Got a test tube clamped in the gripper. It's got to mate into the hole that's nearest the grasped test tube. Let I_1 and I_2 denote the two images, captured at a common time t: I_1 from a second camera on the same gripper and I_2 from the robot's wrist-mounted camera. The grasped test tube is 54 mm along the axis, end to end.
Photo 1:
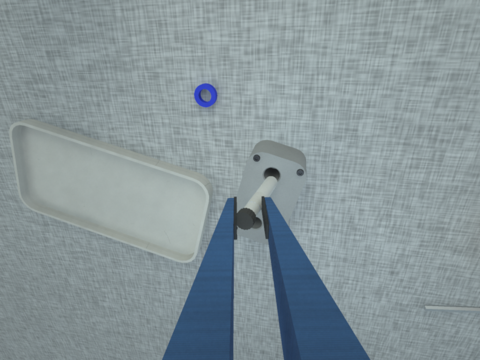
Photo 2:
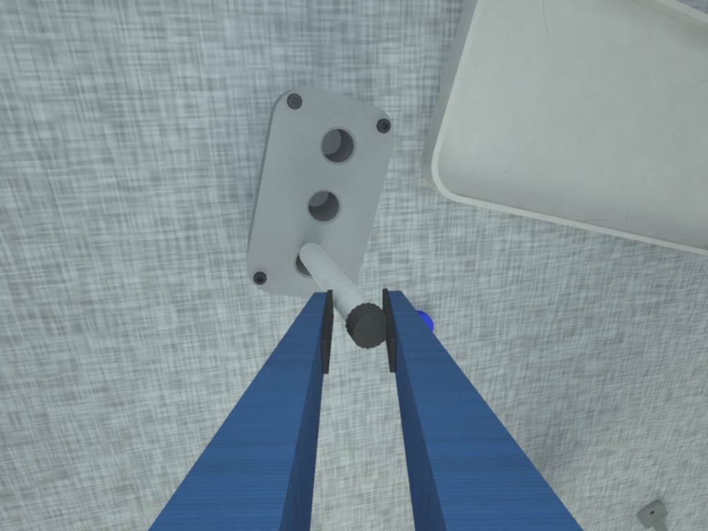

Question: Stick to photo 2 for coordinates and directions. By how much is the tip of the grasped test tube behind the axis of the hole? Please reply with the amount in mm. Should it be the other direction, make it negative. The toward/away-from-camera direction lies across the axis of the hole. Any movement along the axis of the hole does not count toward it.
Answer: -4.0

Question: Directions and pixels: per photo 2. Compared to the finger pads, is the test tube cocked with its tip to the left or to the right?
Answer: Left

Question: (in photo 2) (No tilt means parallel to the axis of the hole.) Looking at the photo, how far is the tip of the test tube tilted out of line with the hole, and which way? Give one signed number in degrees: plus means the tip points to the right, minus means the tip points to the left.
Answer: -8°

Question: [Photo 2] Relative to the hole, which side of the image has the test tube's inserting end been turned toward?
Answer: Left

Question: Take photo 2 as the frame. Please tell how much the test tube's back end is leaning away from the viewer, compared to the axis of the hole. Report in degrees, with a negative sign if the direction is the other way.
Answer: 5

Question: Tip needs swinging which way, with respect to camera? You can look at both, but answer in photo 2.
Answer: Away from the camera.
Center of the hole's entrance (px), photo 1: [271, 175]
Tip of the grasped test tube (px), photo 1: [271, 181]
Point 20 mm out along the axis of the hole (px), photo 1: [268, 189]
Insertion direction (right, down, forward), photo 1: [0.21, -0.43, 0.88]
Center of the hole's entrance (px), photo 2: [311, 262]
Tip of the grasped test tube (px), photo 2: [310, 252]
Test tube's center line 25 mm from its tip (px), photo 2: [333, 282]
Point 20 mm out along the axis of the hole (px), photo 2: [319, 285]
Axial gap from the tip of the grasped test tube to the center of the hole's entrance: 0.8 mm
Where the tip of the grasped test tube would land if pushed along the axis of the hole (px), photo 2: [309, 252]
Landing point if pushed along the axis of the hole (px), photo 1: [271, 180]

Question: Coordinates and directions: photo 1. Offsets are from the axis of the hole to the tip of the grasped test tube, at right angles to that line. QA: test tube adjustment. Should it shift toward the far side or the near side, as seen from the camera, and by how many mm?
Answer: Near side, 4.0 mm

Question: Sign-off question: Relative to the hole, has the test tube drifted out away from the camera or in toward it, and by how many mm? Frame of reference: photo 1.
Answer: Out away from the camera, 4.0 mm

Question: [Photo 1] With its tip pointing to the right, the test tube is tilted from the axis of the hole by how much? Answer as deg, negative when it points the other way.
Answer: 10
